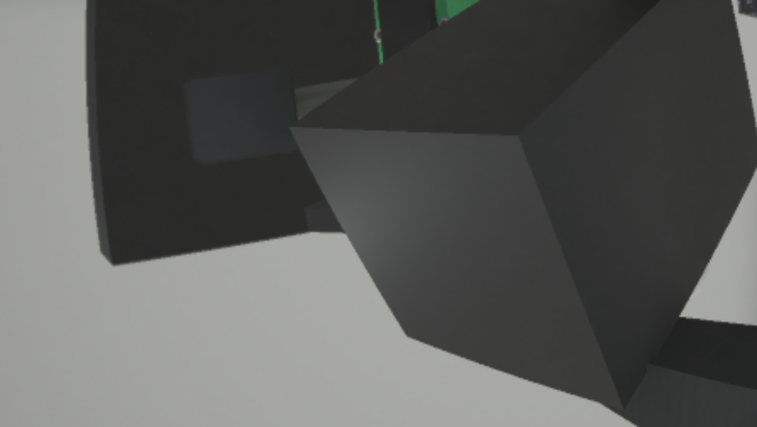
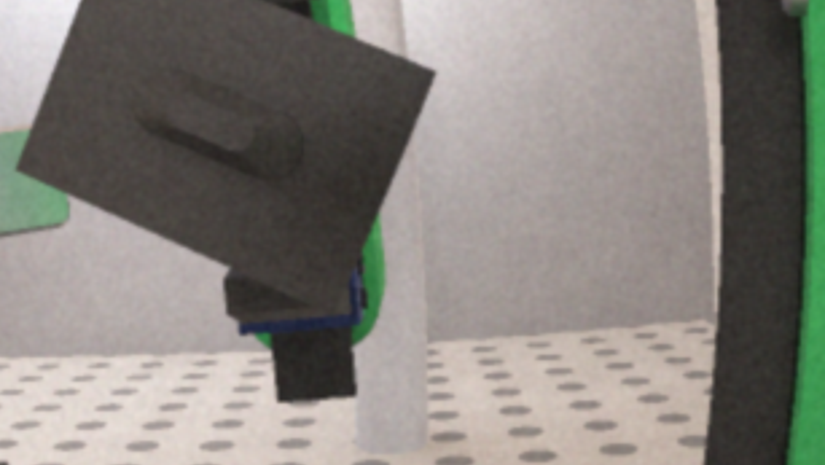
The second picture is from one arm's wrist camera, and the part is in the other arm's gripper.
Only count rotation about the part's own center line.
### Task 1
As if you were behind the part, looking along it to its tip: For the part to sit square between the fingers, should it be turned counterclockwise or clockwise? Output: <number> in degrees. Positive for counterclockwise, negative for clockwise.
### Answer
-30
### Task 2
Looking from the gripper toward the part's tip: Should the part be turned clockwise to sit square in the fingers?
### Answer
yes
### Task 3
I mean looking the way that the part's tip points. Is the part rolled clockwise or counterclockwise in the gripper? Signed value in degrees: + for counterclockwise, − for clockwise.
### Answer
30
